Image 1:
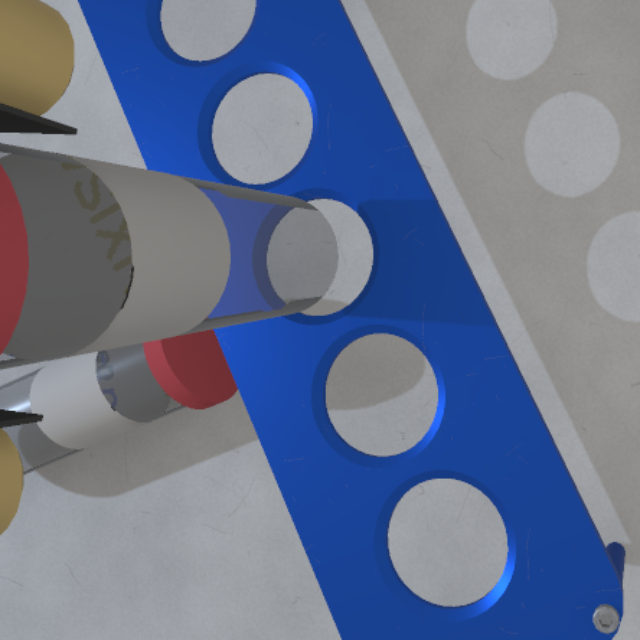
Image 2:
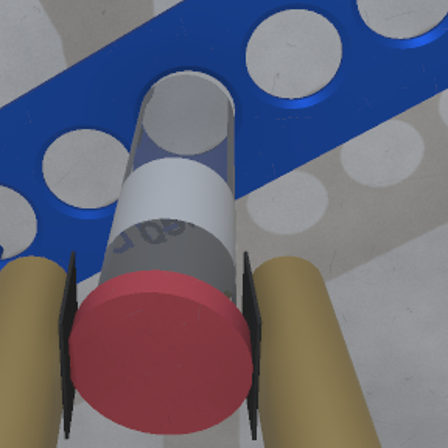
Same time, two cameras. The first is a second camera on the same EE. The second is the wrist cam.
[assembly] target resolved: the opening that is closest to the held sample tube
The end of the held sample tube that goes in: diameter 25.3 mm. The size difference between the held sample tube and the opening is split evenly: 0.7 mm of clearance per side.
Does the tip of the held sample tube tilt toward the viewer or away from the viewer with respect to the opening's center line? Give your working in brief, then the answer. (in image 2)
If it were straight, the held sample tube would be seen about 25° from end-on
It's seen about 29° from end-on
Its tail end leans 29 - 25 = 4° away from the viewer, so its tip points toward the viewer
Answer: toward
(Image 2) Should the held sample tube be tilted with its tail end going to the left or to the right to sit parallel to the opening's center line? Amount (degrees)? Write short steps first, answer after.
Tip at (186, 115)
50 mm back along its center line: (173, 232)
If it were straight, that would be at (196, 218)
The difference has a component of 24.3 px to the left
At about 4.89 px/mm, that's 24.3 / 4.89 = 5.0 mm
Its tail end leans asin(5.0 / 50) = 6° that way, so its tip points to the right
Answer: 6 degrees right
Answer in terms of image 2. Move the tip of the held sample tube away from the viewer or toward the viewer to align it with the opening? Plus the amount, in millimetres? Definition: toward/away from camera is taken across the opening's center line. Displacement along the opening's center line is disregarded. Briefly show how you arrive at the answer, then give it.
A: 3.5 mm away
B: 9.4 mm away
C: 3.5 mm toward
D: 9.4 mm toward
Image 2: tip at (186, 115), opening at (188, 116)
Image 1: tip at (283, 255), opening at (314, 256)
Let g be the gap along the axis, d the offset away from image 2's camera, and s the offset to the right in image 2
s ≈ -0.4 mm
In image 2 it looks -0.4 mm out along the axis: 0.42 g + 0.91 d = -0.4
In image 1 it looks 6.2 mm out along the axis: 0.48 g - 0.86 d + 0.18 s = 6.2
Solving: g = 6.7 mm, d = -3.5 mm
Answer: A
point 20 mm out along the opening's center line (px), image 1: (263, 246)
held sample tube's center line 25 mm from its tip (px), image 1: (215, 255)
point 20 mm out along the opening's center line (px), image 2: (191, 150)
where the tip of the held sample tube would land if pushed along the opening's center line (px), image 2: (185, 105)
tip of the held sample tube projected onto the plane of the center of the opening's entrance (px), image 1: (299, 258)
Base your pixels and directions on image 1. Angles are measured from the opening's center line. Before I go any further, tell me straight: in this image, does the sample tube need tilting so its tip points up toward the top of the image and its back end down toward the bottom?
No
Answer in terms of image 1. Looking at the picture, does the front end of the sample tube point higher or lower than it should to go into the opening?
higher
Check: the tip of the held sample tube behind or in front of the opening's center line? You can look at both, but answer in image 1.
behind
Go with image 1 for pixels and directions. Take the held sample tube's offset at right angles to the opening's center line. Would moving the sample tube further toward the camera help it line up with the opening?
Yes
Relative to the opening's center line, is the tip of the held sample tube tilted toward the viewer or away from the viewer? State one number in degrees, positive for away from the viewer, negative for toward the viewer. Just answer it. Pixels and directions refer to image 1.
+5
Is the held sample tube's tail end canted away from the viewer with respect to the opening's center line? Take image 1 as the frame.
no
